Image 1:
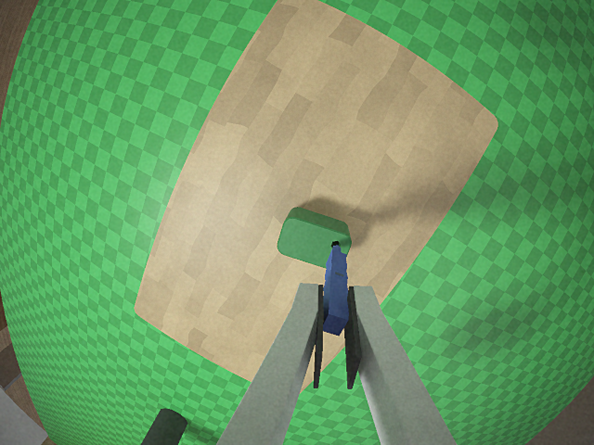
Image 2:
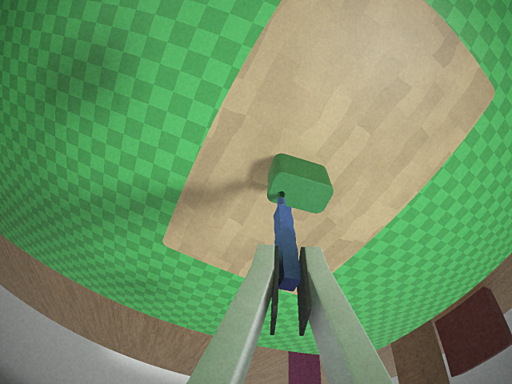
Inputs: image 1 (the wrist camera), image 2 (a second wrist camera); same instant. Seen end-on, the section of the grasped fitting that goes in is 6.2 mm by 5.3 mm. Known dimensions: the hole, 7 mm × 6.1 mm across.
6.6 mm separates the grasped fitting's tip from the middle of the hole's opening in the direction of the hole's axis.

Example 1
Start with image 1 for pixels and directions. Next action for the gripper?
Swing the grasped fitting's rear end 2° right and 4° towards the camera, pivoting on its tip. Then slide it straight in.
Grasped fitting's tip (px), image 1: (336, 249)
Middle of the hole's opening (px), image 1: (335, 245)
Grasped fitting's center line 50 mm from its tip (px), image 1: (335, 291)
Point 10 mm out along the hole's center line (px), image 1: (336, 250)
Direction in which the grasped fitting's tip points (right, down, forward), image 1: [0.11, -0.34, 0.93]
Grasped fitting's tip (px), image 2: (281, 200)
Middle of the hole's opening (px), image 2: (281, 194)
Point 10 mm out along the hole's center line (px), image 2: (281, 202)
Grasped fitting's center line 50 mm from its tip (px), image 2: (285, 248)
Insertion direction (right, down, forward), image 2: [0.04, -0.58, 0.81]
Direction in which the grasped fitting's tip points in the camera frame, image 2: [0.01, -0.52, 0.85]
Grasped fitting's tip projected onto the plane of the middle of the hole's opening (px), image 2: (280, 194)
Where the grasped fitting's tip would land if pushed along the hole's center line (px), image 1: (336, 245)
